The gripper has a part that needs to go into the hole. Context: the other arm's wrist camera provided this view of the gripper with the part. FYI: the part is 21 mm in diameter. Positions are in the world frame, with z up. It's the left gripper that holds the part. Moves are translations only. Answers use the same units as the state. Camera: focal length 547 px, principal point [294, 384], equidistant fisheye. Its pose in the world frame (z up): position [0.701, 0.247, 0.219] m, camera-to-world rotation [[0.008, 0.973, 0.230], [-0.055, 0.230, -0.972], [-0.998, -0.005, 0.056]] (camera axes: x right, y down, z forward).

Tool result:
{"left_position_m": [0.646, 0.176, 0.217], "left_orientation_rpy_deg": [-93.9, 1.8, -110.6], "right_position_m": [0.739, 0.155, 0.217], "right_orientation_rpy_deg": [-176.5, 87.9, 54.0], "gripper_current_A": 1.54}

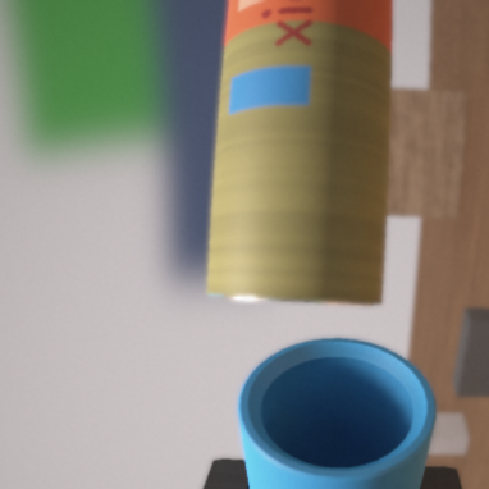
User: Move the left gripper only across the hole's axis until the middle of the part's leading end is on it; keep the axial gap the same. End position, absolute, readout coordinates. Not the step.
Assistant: [0.646, 0.176, 0.212]

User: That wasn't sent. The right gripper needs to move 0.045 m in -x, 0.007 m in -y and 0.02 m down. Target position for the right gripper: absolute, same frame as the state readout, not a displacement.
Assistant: [0.694, 0.148, 0.197]
